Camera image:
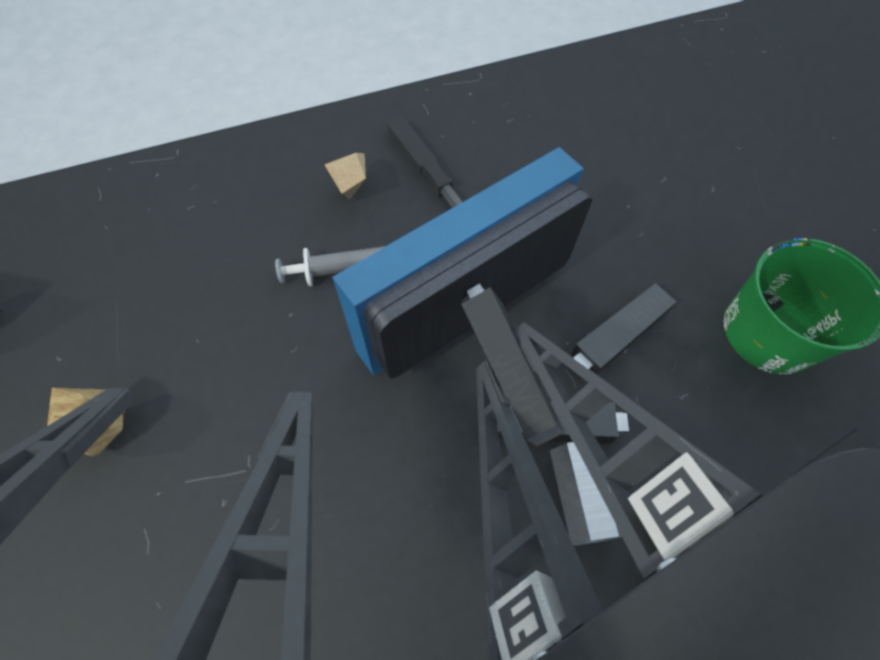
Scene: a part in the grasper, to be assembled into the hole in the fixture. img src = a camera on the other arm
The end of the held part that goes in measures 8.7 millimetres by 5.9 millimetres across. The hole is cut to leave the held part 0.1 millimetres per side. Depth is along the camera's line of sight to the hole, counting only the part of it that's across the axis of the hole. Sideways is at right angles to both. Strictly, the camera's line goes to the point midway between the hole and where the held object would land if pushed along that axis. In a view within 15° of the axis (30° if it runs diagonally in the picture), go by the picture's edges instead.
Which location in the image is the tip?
(476, 291)
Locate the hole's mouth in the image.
(468, 292)
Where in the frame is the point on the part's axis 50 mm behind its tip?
(527, 397)
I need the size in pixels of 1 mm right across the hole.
2.3
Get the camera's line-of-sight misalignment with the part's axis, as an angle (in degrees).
59°
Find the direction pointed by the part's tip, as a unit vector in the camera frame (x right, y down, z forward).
[-0.35, -0.81, 0.47]
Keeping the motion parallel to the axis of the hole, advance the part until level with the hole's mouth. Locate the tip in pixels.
(466, 279)
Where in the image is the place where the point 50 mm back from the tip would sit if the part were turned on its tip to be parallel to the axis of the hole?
(558, 383)
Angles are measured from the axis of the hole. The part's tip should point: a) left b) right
a
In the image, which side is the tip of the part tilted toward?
Right
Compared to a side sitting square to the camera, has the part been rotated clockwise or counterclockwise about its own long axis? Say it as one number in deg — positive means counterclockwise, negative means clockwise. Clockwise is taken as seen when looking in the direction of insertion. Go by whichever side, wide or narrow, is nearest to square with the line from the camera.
8
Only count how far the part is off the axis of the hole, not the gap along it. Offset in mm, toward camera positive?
11.9 mm
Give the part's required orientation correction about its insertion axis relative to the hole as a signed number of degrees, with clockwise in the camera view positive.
24°
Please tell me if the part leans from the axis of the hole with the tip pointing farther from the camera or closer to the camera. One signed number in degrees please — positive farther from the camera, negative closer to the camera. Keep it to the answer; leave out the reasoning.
10
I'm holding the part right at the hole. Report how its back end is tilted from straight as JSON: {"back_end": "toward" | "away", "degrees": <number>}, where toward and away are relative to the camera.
{"back_end": "toward", "degrees": 10}
